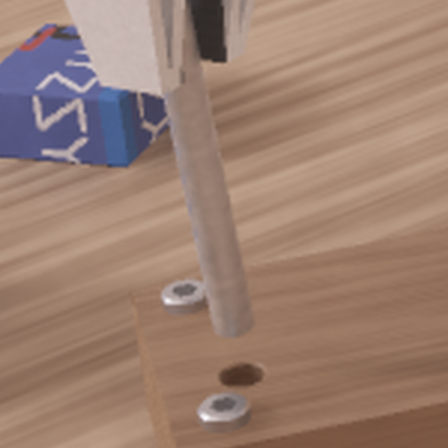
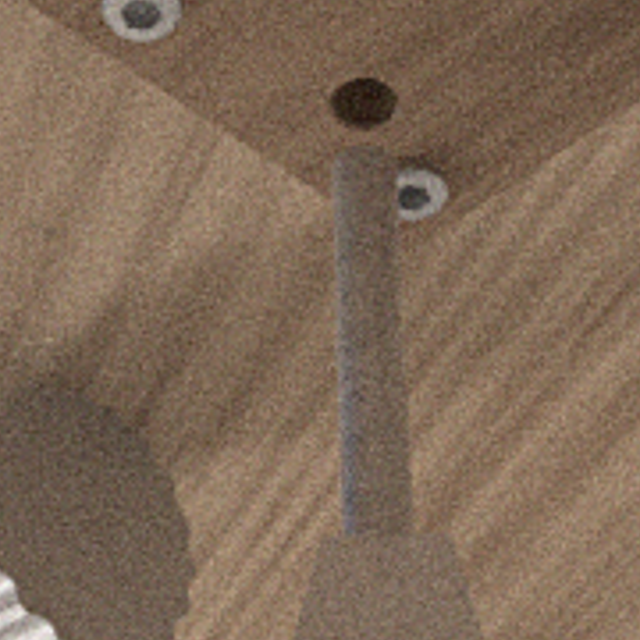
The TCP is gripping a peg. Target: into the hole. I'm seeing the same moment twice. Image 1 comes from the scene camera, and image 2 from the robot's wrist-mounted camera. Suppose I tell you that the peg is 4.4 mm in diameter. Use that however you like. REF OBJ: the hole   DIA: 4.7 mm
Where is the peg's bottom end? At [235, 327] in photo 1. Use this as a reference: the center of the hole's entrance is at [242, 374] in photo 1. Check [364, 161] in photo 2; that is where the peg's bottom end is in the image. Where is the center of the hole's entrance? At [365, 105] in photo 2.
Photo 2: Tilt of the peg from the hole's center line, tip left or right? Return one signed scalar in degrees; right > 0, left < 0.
-1
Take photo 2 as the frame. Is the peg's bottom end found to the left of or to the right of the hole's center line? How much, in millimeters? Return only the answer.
Left, 0.1 mm
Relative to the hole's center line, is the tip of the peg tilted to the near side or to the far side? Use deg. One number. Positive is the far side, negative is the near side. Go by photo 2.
-7
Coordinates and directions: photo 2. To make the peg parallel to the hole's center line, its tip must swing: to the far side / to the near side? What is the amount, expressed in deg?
Far side, 7°
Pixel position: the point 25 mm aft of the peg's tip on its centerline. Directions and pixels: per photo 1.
[191, 121]
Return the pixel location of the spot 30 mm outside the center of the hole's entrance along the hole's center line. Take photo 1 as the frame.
[206, 112]
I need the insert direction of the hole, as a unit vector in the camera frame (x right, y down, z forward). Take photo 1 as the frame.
[0.10, 0.93, 0.36]
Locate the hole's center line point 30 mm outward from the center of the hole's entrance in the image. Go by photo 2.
[371, 457]
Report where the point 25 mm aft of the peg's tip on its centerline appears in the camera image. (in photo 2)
[376, 491]
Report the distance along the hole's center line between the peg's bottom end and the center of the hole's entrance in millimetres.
5.6 mm
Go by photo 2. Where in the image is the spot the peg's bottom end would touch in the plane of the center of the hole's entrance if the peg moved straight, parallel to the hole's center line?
[363, 105]
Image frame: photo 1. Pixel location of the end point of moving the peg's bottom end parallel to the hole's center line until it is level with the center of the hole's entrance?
[241, 374]
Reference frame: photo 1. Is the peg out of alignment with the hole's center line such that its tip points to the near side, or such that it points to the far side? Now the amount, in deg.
Far side, 6°
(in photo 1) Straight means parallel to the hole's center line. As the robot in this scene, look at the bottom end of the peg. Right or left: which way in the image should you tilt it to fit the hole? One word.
left
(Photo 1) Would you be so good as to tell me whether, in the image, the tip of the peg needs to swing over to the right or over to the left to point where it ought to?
It needs to swing 4° over to the left.
